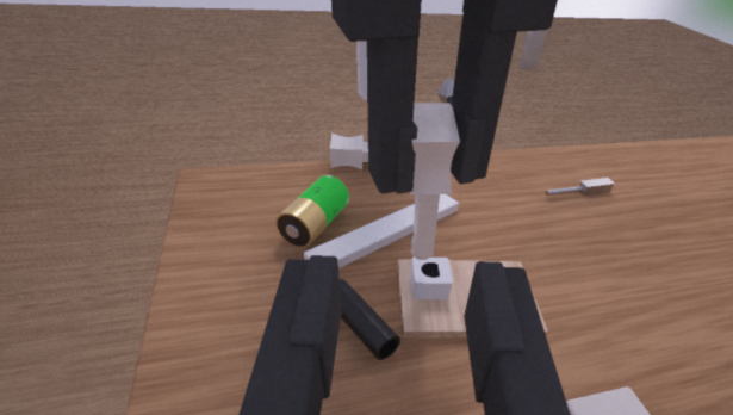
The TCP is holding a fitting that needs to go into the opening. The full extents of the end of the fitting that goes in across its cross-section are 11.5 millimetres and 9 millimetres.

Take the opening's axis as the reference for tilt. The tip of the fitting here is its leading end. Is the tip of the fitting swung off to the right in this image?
Yes.
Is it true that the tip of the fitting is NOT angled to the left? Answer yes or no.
yes
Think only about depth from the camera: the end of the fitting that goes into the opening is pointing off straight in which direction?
Away from the camera
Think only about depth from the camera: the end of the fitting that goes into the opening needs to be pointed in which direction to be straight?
Toward the camera
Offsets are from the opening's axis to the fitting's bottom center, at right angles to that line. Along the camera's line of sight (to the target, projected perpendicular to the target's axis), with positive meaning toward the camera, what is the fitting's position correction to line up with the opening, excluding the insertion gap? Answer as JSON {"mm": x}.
{"mm": -2.9}
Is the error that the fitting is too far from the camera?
No
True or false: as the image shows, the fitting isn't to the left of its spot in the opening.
False
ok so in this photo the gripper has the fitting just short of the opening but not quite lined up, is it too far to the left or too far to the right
too far to the left
